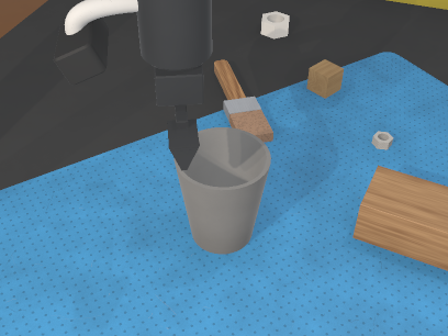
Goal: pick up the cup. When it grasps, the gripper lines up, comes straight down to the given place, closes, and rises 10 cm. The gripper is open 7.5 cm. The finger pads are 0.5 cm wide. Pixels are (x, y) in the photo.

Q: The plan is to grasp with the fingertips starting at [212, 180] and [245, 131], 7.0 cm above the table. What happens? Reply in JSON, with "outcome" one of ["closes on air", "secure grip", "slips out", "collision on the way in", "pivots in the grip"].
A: {"outcome": "secure grip"}
